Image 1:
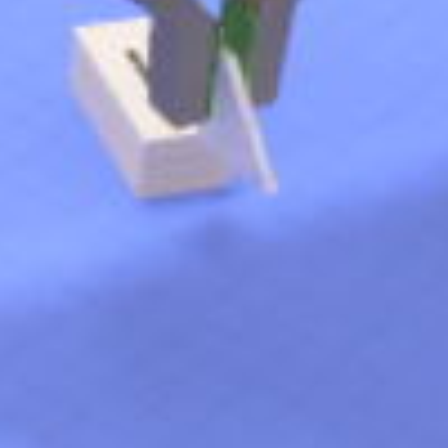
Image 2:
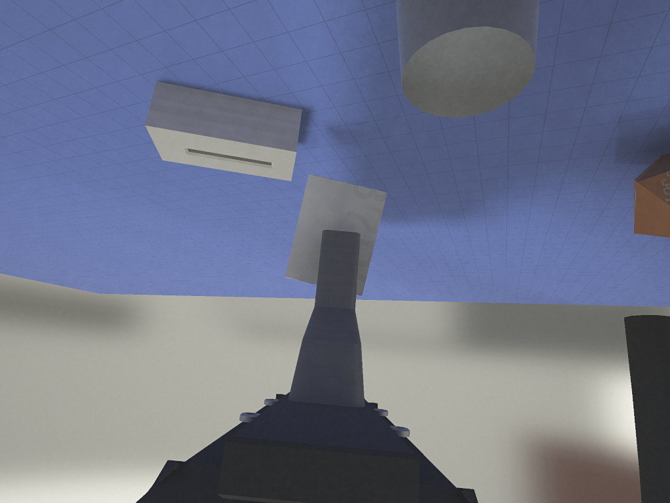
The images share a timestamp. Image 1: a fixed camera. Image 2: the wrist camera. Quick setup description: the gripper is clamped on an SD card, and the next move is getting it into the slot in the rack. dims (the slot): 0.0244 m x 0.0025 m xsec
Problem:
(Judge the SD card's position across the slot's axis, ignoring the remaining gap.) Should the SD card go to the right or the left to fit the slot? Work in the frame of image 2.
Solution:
It should go to the left.
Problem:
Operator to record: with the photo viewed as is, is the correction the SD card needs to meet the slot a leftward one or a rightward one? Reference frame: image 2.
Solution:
Leftward
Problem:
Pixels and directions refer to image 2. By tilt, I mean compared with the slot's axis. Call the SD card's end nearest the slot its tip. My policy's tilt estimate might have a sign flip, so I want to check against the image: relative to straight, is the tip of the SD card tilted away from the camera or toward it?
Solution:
The tip is tilted toward the camera.
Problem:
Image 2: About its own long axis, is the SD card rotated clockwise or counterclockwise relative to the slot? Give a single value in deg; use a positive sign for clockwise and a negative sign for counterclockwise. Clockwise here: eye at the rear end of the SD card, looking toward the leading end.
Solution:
-10
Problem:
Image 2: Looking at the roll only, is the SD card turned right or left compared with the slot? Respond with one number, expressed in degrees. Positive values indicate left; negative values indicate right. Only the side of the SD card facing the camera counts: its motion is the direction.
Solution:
10
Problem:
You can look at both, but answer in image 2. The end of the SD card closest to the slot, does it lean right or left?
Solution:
It leans right.
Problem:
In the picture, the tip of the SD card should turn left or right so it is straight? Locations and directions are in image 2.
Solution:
left
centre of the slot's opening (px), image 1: (151, 80)
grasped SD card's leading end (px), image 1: (239, 166)
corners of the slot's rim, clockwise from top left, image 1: (124, 47), (135, 46), (179, 114), (167, 116)
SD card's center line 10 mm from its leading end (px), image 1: (226, 125)
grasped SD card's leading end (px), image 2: (348, 183)
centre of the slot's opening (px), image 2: (230, 158)
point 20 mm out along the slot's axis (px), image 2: (218, 221)
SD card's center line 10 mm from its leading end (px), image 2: (340, 215)
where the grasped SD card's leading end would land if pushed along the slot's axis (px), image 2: (348, 172)
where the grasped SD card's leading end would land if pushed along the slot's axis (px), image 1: (237, 181)
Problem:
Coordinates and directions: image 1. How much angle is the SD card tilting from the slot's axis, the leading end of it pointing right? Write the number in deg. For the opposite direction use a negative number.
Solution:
20
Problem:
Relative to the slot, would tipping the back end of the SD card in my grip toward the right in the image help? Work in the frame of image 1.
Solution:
Yes
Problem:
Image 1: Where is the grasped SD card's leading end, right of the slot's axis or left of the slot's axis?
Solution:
right
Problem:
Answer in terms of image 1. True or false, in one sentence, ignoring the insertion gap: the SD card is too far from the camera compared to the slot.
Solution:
False, it is not too far from the camera.
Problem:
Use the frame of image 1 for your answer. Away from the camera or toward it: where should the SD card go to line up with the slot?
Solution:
Away from it
